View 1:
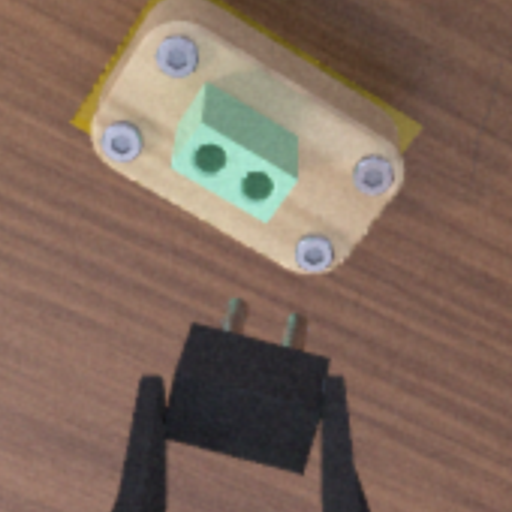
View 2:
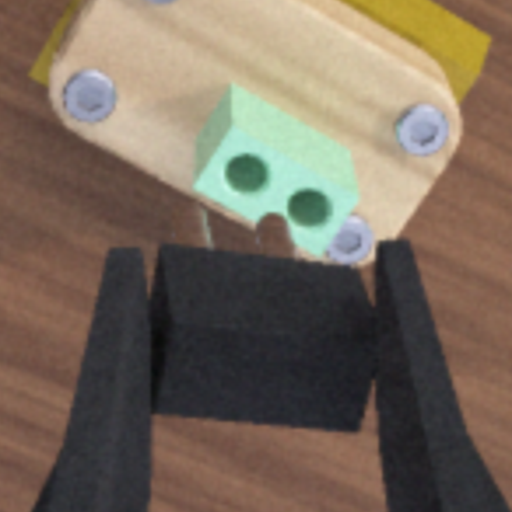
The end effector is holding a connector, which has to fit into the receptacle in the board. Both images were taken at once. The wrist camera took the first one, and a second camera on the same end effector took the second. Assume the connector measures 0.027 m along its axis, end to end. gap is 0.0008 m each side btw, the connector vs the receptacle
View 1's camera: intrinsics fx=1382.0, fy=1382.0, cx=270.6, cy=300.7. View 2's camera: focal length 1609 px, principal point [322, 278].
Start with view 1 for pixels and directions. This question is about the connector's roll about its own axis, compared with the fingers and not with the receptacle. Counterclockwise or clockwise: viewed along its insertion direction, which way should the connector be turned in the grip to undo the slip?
It should be turned counterclockwise in the grip.
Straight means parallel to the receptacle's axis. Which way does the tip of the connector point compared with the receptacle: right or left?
Right
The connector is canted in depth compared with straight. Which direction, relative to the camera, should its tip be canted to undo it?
Toward the camera
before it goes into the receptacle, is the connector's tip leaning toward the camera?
no
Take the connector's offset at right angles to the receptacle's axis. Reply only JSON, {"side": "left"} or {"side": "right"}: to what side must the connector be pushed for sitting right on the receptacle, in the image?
{"side": "left"}
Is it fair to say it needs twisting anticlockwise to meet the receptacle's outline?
No
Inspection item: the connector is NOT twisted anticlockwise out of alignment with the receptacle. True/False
False
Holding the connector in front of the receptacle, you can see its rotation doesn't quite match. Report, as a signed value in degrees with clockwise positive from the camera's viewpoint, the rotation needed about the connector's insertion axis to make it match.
+19.9 degrees
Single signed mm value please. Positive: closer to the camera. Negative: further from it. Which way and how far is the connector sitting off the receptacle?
-7.5
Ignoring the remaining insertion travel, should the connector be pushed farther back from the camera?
No.
